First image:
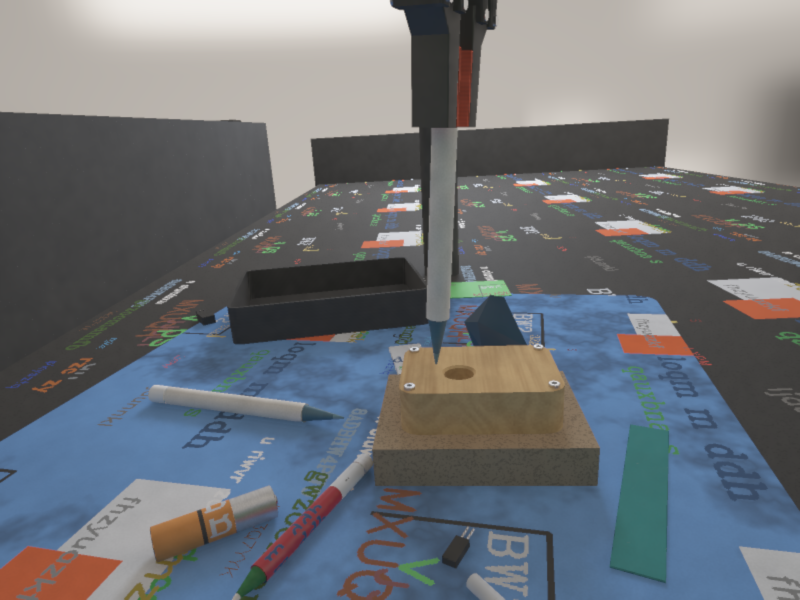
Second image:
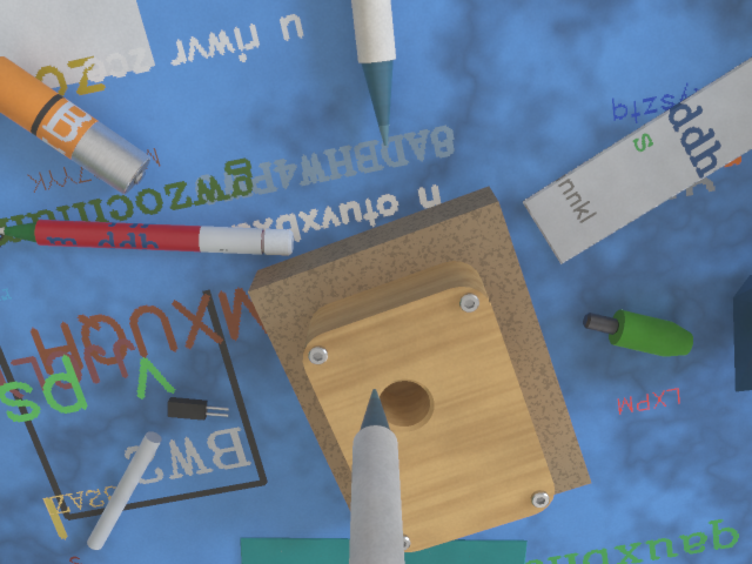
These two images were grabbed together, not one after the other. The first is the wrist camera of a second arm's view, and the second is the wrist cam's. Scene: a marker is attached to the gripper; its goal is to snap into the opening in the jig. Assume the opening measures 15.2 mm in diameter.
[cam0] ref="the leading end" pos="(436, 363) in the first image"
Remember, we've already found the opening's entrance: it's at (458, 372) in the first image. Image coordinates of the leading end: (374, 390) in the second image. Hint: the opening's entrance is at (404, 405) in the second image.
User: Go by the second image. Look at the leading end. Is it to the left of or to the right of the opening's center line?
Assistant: left
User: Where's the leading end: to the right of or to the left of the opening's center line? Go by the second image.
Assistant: left
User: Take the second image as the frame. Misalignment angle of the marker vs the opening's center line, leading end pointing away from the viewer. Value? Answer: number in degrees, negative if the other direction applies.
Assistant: -4
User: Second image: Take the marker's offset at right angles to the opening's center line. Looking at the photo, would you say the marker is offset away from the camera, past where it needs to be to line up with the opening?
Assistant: No
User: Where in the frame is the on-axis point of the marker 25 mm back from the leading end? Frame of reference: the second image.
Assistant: (375, 444)
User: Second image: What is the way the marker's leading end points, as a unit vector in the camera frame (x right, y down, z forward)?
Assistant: [-0.01, -0.41, 0.91]
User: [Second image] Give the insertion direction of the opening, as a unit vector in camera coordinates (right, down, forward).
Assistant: [-0.01, -0.35, 0.94]
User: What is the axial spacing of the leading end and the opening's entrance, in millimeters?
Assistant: 7.1
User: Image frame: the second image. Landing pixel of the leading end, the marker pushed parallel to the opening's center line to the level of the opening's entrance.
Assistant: (374, 378)
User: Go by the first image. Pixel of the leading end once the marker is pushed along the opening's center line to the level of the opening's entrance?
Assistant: (436, 376)
